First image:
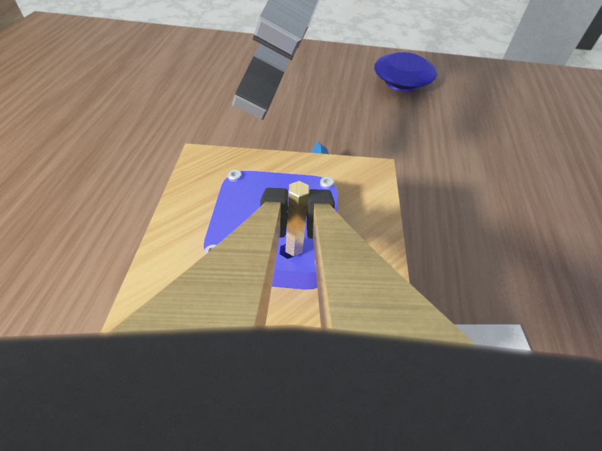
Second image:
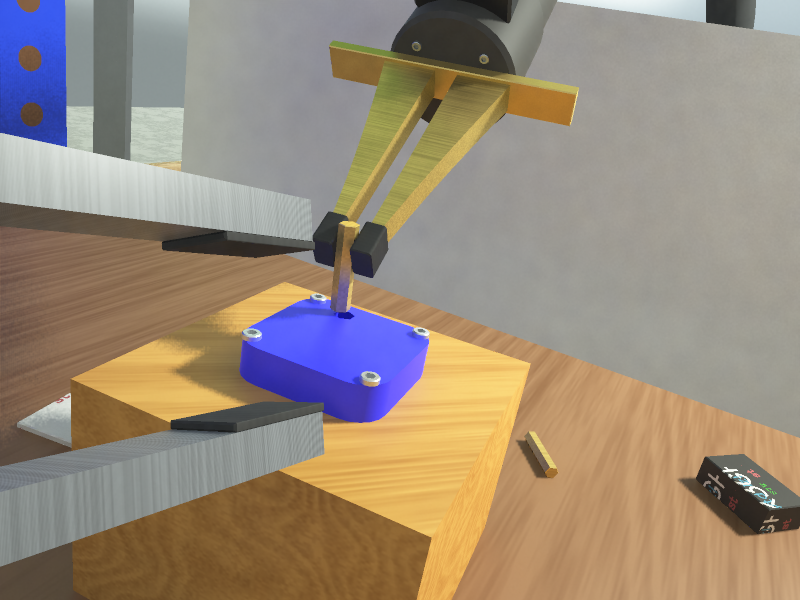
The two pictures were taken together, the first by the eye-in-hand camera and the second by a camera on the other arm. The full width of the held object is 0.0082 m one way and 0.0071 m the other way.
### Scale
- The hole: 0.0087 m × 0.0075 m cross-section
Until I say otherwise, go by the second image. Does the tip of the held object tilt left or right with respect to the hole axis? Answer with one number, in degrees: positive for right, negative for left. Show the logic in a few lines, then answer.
Tip at [340, 309]
30 mm back along its center line: [347, 238]
If it were straight, that would be at [350, 238]
The difference has a component of 3.2 px left
At about 2.6 px/mm, that's 3.2 / 2.6 = 1.2 mm
Its rear end leans asin(1.2 / 30) = 2° that way, so its tip points right
=> 2

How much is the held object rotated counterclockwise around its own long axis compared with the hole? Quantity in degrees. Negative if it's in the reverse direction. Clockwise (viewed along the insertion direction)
3
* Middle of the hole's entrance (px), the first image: [288, 250]
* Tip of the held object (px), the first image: [293, 248]
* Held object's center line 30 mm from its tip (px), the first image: [298, 199]
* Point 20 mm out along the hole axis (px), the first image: [288, 221]
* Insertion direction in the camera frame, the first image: [-0.03, 0.64, 0.77]
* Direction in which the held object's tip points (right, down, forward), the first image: [-0.06, 0.66, 0.75]
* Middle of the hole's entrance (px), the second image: [344, 315]
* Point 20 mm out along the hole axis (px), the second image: [351, 268]
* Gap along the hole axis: 1.8 mm
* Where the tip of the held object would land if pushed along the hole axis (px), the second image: [339, 313]
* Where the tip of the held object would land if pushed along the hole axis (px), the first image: [293, 251]

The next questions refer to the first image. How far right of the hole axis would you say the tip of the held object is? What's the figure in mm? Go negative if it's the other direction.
2.3

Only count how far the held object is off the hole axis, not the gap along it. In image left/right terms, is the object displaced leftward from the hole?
No
